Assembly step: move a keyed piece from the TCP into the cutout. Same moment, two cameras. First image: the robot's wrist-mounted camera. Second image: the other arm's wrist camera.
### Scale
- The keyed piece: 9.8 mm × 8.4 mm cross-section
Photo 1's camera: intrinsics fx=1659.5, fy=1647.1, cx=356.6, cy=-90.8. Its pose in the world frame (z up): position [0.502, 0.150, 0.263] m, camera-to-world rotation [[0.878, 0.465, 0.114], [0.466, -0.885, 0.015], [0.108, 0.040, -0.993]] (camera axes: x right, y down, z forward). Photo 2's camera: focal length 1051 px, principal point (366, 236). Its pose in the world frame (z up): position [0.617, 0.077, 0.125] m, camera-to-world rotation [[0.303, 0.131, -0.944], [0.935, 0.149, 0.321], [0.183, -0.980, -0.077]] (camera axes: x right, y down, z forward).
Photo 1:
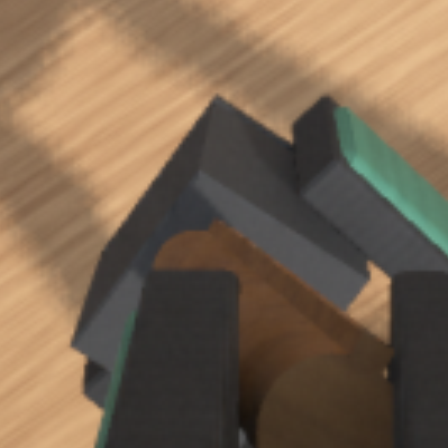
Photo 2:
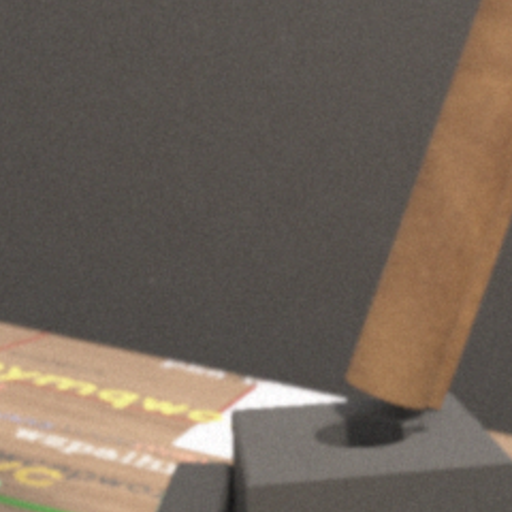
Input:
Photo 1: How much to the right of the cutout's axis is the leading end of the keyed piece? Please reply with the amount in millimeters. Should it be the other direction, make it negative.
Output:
-2.9

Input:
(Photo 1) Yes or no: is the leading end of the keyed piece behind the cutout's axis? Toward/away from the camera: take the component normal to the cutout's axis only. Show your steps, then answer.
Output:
Photo 1: leading end at (195, 273), cutout at (218, 315)
Photo 2: leading end at (386, 391), cutout at (361, 431)
Let g be the gap along the axis, d the offset away from photo 1's camera, and s the offset to the right in photo 1
s ≈ -2.9 mm
In photo 1 it looks -3.6 mm out along the axis: 0.46 g + 0.89 d + 0.02 s = -3.6
In photo 2 it looks 3.8 mm out along the axis: 0.95 g - 0.18 d - 0.26 s = 3.8
Solving: g = 2.2 mm, d = -5.1 mm
Answer: No

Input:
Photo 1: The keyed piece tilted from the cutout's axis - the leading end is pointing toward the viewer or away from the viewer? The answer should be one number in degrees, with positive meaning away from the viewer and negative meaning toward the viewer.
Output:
+20

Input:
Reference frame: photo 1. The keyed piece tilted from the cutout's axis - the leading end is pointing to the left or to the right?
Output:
Left

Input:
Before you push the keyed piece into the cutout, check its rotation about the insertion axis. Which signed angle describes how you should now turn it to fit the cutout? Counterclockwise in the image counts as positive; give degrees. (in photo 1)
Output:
-3°

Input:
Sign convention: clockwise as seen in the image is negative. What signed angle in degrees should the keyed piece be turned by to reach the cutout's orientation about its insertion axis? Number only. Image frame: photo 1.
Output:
-3
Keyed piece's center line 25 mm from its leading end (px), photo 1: (229, 312)
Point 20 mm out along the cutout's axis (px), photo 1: (201, 420)
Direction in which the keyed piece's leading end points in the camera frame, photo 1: [-0.20, 0.09, 0.97]
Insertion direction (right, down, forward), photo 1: [-0.01, -0.22, 0.97]
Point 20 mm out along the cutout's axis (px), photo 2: (357, 217)
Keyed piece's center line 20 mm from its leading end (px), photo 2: (456, 198)
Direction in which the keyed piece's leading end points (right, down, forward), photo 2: [-0.34, 0.94, 0.05]
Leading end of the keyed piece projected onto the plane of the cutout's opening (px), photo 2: (386, 412)
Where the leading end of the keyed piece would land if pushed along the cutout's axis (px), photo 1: (197, 263)
